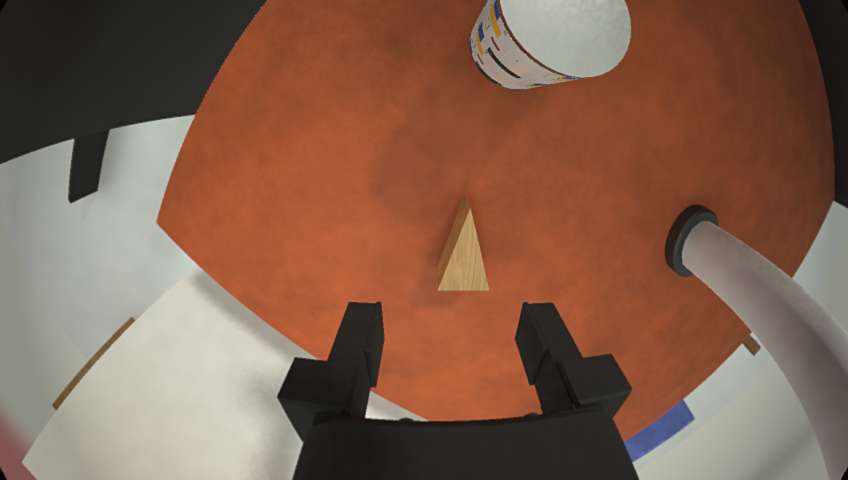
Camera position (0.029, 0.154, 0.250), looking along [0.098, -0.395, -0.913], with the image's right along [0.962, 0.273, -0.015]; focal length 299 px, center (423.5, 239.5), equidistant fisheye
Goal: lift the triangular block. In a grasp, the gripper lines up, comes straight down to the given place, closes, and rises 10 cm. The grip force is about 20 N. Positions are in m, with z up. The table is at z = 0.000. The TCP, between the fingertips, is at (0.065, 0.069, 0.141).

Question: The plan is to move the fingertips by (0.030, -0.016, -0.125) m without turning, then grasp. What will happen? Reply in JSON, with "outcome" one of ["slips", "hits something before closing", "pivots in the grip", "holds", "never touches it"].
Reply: {"outcome": "holds"}

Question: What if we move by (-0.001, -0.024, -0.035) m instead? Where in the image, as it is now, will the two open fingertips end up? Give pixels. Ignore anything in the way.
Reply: (380, 313) and (486, 314)

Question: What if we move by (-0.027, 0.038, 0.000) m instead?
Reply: (340, 235) and (499, 237)

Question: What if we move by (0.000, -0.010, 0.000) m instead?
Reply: (379, 335) and (509, 335)

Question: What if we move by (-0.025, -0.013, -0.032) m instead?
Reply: (343, 292) and (455, 295)

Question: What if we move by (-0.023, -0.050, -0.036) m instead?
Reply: (342, 332) and (440, 336)

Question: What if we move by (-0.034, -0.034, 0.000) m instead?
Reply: (310, 349) and (430, 356)

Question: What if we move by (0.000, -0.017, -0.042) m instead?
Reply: (386, 297) and (490, 298)

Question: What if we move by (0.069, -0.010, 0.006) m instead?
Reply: (508, 368) and (611, 356)
